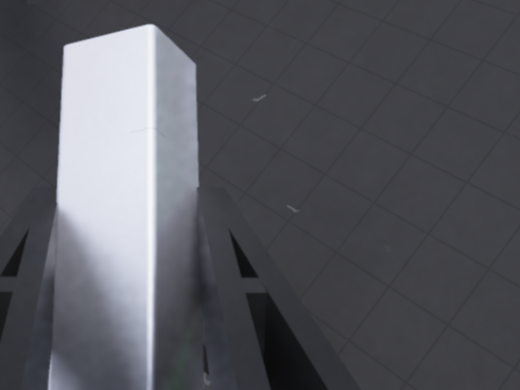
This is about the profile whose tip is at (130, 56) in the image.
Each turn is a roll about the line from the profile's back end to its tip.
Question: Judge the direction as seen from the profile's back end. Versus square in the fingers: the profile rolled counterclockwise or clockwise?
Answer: Counterclockwise
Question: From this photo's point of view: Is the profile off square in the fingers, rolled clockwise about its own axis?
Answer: No
